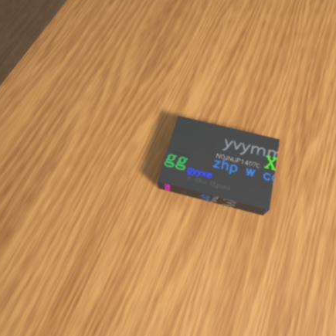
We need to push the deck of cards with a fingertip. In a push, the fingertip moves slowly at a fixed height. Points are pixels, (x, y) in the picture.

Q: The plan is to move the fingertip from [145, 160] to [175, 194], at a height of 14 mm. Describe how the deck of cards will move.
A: It slides, and turns counterclockwise by about 25° (seen from above).
